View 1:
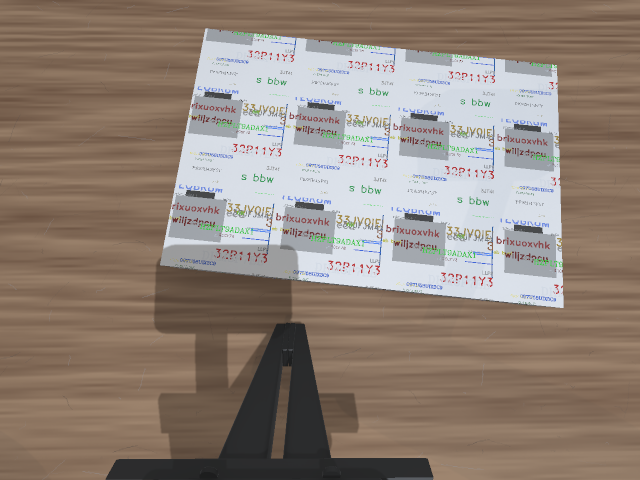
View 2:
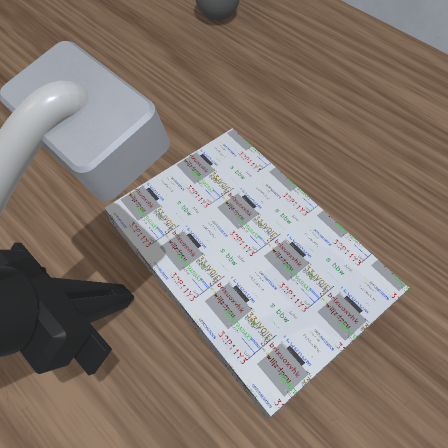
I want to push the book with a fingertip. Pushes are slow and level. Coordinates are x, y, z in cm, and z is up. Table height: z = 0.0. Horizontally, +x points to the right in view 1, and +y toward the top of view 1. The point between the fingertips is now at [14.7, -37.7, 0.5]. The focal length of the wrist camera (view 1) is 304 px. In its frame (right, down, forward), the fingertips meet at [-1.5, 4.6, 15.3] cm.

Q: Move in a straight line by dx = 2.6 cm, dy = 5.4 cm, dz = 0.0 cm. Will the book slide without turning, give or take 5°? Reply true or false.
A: true

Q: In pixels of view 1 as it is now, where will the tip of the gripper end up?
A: [341, 226]

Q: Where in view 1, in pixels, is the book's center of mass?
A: [368, 166]

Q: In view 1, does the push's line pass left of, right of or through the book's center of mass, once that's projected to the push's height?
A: Through it

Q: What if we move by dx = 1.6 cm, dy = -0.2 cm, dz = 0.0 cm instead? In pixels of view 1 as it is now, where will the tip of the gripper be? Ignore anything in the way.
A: [322, 334]
